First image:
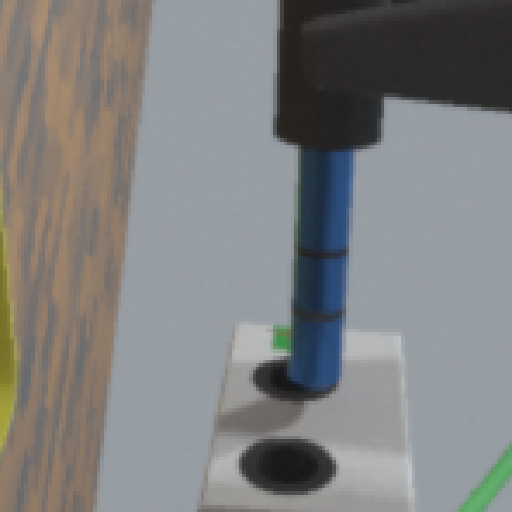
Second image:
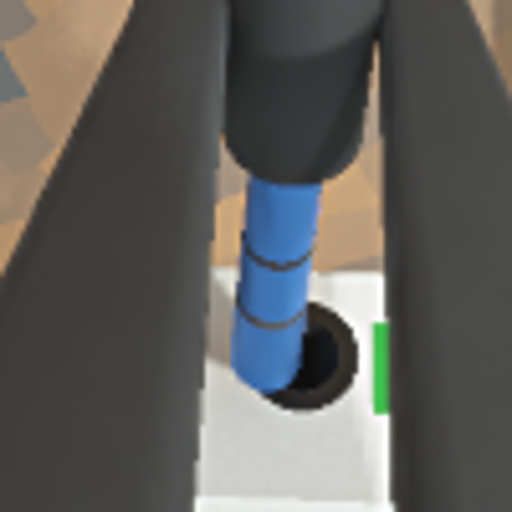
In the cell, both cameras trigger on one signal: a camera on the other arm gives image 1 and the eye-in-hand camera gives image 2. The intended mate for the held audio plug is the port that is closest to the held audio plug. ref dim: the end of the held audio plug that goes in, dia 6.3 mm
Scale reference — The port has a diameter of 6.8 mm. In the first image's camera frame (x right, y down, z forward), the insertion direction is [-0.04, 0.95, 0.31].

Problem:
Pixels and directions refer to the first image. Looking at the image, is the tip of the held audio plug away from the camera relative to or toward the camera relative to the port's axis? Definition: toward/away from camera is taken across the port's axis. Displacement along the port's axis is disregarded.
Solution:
Toward

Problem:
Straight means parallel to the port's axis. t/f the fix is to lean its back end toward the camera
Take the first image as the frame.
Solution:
true

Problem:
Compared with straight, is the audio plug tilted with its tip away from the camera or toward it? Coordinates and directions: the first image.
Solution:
It's tilted with its tip toward the camera.

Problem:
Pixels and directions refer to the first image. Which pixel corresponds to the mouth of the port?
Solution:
x=295, y=378

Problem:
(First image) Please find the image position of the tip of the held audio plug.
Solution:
x=314, y=380

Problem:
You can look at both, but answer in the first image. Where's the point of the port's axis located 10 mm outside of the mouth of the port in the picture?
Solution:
x=299, y=304

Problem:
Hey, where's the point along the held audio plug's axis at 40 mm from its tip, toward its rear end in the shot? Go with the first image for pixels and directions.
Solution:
x=332, y=47

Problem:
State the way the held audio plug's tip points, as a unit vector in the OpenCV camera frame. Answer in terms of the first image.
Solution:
[-0.04, 0.96, 0.26]

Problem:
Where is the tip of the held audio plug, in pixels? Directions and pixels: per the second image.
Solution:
x=263, y=363

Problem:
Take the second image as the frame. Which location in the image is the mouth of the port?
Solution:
x=301, y=354

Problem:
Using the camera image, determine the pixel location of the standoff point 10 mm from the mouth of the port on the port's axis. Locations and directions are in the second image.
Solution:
x=306, y=280

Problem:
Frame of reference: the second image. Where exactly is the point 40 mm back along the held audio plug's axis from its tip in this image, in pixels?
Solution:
x=301, y=35

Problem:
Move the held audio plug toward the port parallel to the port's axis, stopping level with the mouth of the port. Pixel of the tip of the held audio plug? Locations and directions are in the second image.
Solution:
x=263, y=378

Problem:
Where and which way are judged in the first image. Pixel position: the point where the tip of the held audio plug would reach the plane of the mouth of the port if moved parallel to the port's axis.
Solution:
x=313, y=395
